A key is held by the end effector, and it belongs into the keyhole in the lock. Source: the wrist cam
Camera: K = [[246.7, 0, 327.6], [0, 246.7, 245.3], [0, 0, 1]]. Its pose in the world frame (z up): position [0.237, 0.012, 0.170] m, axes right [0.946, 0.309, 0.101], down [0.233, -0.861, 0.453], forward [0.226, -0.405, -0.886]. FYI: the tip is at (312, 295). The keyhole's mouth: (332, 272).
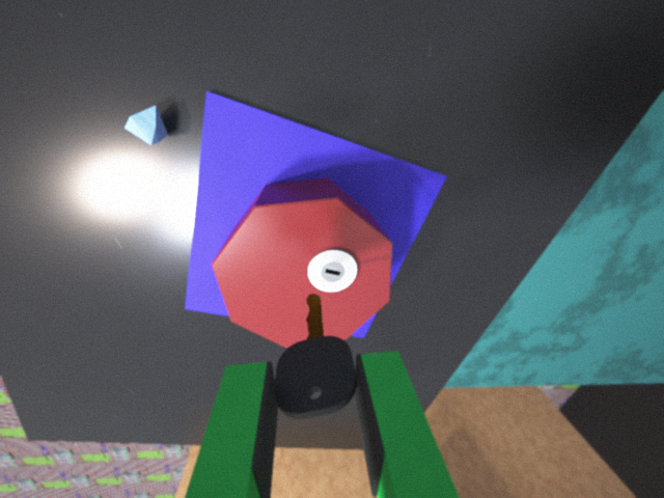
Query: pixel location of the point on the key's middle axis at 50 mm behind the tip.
(316, 395)

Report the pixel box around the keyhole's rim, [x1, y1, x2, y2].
[324, 268, 340, 275]

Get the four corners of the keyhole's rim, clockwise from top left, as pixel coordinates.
(326, 268), (340, 271), (339, 275), (324, 272)

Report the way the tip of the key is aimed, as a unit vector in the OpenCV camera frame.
[-0.08, -0.44, 0.89]

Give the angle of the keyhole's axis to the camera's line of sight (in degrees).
34°

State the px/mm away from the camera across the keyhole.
1.5

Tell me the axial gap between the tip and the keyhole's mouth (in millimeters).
18.7 mm

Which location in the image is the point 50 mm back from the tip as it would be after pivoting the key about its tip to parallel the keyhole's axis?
(319, 396)

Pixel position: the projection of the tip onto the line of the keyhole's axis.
(337, 292)

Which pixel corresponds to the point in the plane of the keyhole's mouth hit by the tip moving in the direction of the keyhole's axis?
(310, 274)

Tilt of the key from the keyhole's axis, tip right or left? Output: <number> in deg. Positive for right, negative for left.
1

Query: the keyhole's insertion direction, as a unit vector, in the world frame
[0.00, 0.00, -1.00]

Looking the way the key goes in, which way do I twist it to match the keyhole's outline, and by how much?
Clockwise, 29°

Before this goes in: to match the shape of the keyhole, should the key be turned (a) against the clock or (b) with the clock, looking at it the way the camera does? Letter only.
b

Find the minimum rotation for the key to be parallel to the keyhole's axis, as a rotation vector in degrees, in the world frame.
[0, 1, 0]

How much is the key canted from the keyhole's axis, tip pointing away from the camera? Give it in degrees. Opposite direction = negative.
1

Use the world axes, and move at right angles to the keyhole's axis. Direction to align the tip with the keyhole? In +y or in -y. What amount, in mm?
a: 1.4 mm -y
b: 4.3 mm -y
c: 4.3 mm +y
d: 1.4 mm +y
c

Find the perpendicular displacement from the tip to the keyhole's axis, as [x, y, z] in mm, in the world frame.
[11.6, 4.3, 0.0]

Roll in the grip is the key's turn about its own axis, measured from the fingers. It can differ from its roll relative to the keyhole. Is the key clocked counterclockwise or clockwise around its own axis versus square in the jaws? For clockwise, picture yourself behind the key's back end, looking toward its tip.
counterclockwise
